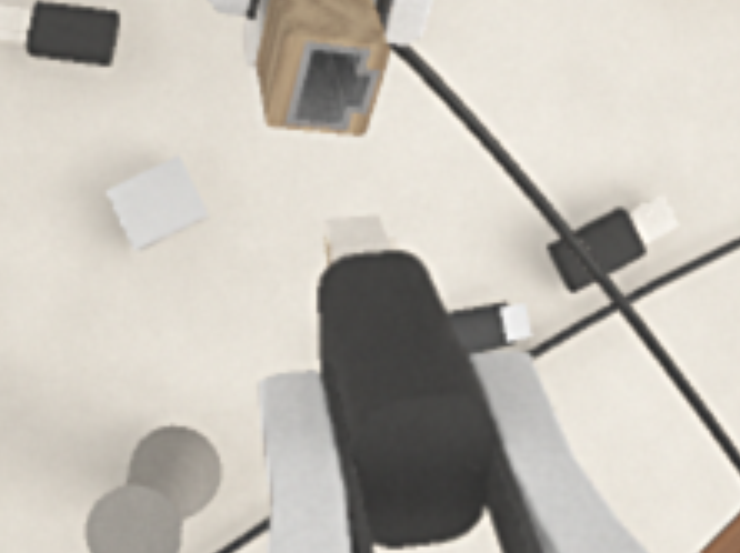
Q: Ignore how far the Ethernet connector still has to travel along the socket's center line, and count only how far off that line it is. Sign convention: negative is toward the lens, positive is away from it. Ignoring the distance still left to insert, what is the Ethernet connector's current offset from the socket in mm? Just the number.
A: 3.9

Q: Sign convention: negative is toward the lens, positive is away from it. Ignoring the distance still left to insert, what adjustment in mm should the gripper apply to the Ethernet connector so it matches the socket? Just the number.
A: -3.9

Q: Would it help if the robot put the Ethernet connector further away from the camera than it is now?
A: No

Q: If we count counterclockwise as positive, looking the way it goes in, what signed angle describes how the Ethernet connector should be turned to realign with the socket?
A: -13°

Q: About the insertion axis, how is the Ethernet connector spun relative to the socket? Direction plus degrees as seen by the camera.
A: CCW 13°

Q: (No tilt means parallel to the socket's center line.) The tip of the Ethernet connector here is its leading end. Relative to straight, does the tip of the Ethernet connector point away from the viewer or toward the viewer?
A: away

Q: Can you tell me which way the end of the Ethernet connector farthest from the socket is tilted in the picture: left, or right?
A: Right

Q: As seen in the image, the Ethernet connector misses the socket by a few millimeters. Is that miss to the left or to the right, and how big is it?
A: To the left, 2.2 mm

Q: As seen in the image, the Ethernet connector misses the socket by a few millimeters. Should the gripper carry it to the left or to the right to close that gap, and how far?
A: To the right, 2.2 mm

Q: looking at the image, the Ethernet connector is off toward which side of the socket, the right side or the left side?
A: the left side
